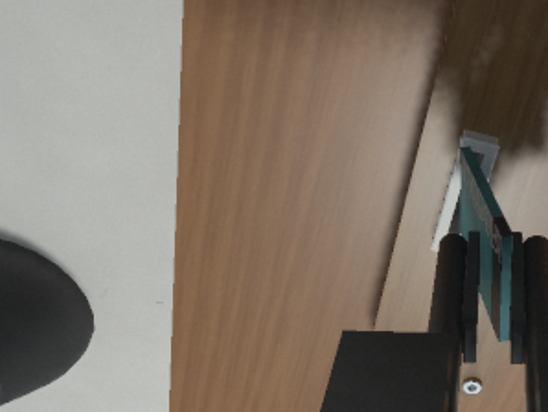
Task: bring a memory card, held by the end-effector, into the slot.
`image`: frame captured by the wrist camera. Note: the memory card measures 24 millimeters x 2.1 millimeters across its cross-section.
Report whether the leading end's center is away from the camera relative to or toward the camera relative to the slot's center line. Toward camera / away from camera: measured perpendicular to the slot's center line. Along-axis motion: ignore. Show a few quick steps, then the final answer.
Leading end at [465, 196], slot at [463, 201]
Gap along the axis ≈ 0.4 mm
Pushed straight in, it lands at [465, 195]
Its miss has a component of 6.4 px toward the camera
Scale that way ≈ 3.97 px/mm
Offset = 6.4 / 3.97 = 1.6 mm
Final answer: toward

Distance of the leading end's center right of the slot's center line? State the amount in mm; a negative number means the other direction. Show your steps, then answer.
Leading end at [465, 196], slot at [463, 201]
Gap along the axis ≈ 0.4 mm
Pushed straight in, it lands at [465, 195]
Its miss has a component of 1.4 px right
Scale that way ≈ 4.7 px/mm
Offset = 1.4 / 4.7 = 0.3 mm
Final answer: 0.3

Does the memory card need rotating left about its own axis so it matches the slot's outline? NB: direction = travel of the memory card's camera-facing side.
no

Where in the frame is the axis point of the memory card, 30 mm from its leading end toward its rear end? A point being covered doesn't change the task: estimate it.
[502, 284]

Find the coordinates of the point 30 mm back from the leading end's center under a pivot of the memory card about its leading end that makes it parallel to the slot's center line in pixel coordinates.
[457, 287]

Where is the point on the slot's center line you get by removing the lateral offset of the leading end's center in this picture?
[463, 202]
